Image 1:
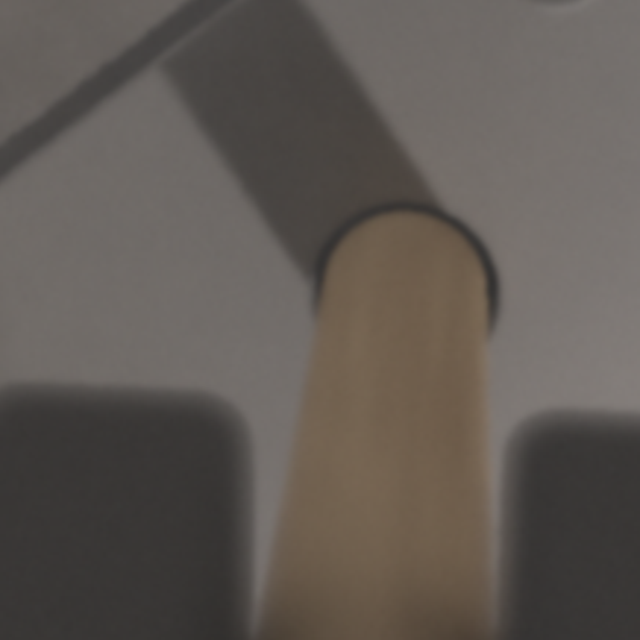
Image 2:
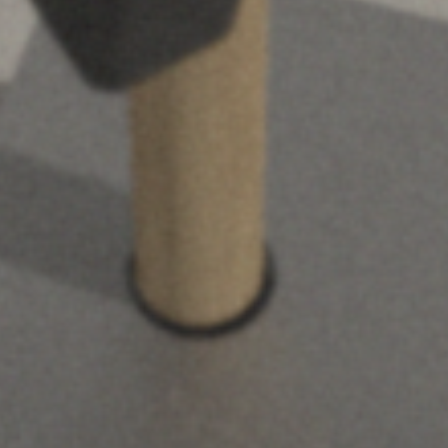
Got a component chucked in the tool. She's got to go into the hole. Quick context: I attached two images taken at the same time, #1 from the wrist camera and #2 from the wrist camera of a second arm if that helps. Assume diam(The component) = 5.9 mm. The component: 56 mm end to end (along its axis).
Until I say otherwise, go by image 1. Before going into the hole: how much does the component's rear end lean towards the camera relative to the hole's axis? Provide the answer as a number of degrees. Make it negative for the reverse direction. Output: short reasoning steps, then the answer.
If it were straight, the component would be seen about 17° from end-on
It's seen about 17° from end-on
Its rear end leans 17 - 17 = 0°
Answer: 0
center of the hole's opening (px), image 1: (404, 294)
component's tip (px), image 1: (404, 290)
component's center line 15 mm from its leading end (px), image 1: (392, 432)
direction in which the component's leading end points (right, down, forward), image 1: [0.10, -0.14, 0.98]
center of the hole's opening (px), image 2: (201, 274)
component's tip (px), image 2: (198, 270)
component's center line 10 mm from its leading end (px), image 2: (197, 151)
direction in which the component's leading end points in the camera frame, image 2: [0.01, 0.49, 0.87]
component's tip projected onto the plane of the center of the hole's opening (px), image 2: (198, 271)
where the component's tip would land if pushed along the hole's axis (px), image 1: (405, 289)
